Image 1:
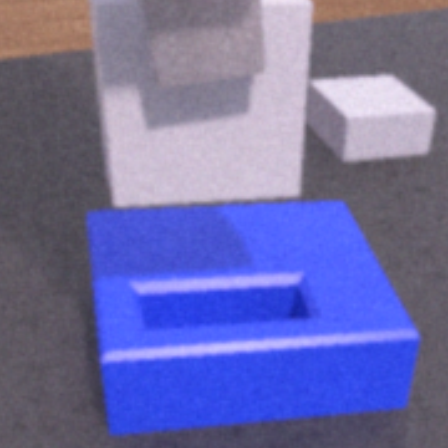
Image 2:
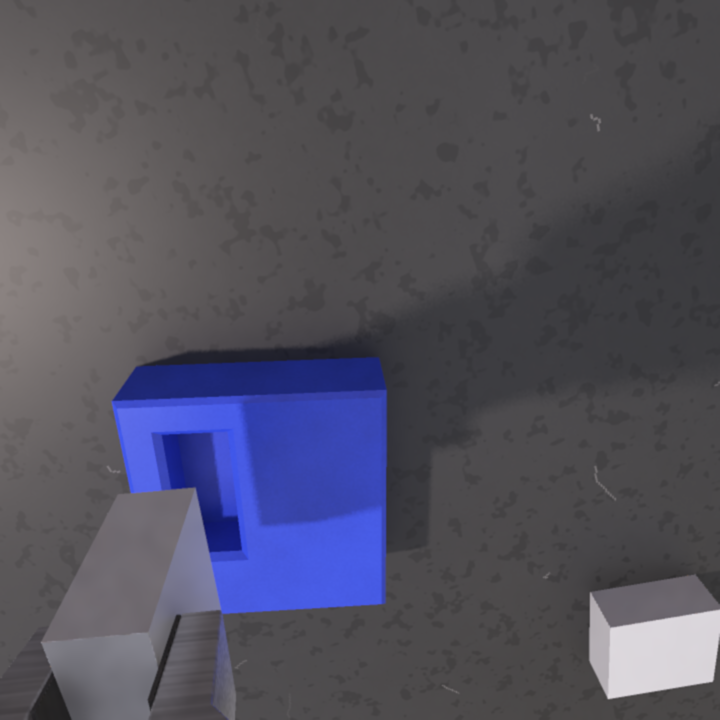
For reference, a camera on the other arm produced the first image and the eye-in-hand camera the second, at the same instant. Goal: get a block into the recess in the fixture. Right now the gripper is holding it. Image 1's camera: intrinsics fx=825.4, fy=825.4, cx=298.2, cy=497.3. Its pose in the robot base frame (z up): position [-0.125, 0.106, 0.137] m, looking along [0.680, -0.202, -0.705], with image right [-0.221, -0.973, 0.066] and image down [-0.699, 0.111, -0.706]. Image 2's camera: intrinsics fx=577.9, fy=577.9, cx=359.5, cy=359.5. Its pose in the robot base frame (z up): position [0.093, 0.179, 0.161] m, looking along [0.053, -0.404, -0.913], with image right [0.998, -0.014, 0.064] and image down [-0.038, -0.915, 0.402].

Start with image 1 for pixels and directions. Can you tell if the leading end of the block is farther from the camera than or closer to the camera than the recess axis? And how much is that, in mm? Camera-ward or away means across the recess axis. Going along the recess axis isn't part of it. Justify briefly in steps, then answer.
Image 1: leading end at (202, 184), recess at (225, 300)
Image 2: leading end at (174, 562), recess at (202, 499)
Let g be the gap along the axis, d the offset away from image 1's camera, and s the offset to the right in image 1
s ≈ -5.3 mm
In image 1 it looks 25.2 mm out along the axis: 0.85 g + 0.53 d + 0.01 s = 25.2
In image 2 it looks -2.2 mm across the axis (right is positive): 0.98 d + 0.2 s = -2.2
Solving: g = 30.4 mm, d = -1.2 mm
Answer: 1.2 mm closer
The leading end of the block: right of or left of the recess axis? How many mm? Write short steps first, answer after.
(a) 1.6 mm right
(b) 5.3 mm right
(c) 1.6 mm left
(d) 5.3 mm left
Leading end at (202, 184), recess at (225, 300)
Gap along the axis ≈ 30.4 mm
Pushed straight in, it lands at (204, 302)
Its miss has a component of 21.1 px left
Scale that way ≈ 3.99 px/mm
Offset = 21.1 / 3.99 = 5.3 mm
Answer: d
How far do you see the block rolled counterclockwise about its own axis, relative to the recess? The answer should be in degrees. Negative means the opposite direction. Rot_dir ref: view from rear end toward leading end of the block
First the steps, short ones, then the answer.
Across its leading end, its midline runs from (110, 189) to (289, 179)
Matched to the recess, that would run from (109, 187) to (290, 181)
So it's rolled about 3° counterclockwise
Answer: 3
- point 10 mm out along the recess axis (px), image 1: (225, 264)
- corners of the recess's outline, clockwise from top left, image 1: (138, 286), (297, 277), (313, 314), (144, 325)
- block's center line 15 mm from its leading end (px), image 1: (201, 115)
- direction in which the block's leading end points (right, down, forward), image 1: [-0.07, 0.71, 0.71]
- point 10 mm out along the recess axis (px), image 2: (195, 523)
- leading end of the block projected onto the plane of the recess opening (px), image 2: (199, 484)
